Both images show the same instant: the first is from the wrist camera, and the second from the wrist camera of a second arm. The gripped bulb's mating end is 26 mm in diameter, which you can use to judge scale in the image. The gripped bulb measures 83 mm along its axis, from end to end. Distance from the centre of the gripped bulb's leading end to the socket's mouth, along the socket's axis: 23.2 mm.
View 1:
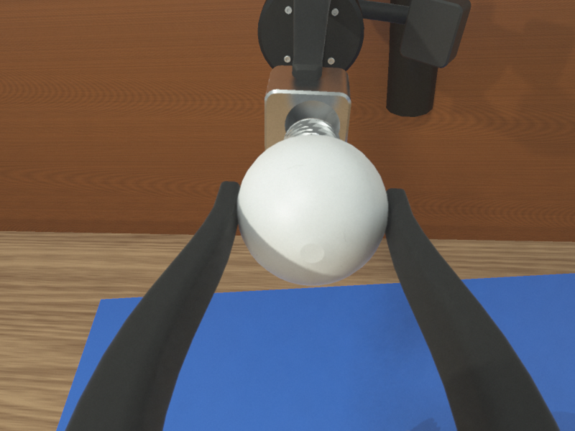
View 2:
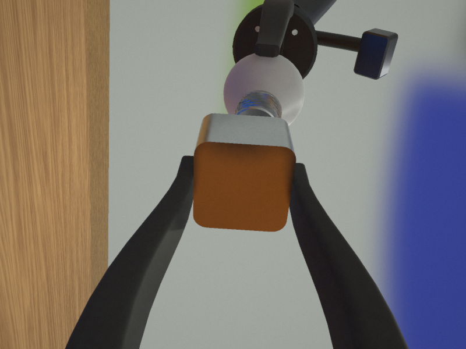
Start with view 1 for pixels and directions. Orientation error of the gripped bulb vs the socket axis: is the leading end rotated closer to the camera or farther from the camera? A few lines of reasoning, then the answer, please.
If it were straight, the gripped bulb would be seen about 30° from end-on
It's seen about 23° from end-on
Its back end leans 30 - 23 = 7° closer to the camera, so its leading end points farther from the camera
=> farther
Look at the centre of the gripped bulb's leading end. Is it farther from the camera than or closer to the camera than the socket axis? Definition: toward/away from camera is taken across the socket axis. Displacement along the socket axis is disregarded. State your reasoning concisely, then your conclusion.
View 1: leading end at (311, 144), socket at (312, 126)
View 2: leading end at (254, 130), socket at (248, 149)
Let g be the gap along the axis, d the offset away from view 1's camera, and s the offset to the right in view 1
s ≈ 0.0 mm
In view 1 it looks 7.9 mm out along the axis: 0.47 g + 0.88 d = 7.9
In view 2 it looks 3.3 mm across the axis (right is positive): -0.99 d + 0.1 s = 3.3
Solving: g = 23.0 mm, d = -3.3 mm
=> closer
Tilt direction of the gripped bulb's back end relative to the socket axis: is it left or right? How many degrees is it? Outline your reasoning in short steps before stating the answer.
Leading end at (311, 144)
50 mm back along its center line: (311, 200)
If it were straight, that would be at (308, 213)
The difference has a component of 2.6 px right
At about 2.79 px/mm, that's 2.6 / 2.79 = 0.9 mm
Its back end leans asin(0.9 / 50) = 1° that way, so its leading end points left
=> 1 degree right
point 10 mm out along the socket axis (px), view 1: (311, 136)
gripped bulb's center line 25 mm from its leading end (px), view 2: (259, 112)
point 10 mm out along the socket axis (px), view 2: (248, 140)
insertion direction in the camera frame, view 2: [-0.03, 0.50, -0.87]
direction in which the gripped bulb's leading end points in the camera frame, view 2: [-0.15, 0.50, -0.85]
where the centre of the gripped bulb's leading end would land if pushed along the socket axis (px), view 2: (255, 150)
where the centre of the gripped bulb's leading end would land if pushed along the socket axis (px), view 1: (312, 120)
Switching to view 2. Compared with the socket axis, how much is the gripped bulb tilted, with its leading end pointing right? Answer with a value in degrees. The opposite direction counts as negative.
-7
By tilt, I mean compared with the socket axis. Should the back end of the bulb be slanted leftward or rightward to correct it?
It should be slanted leftward.
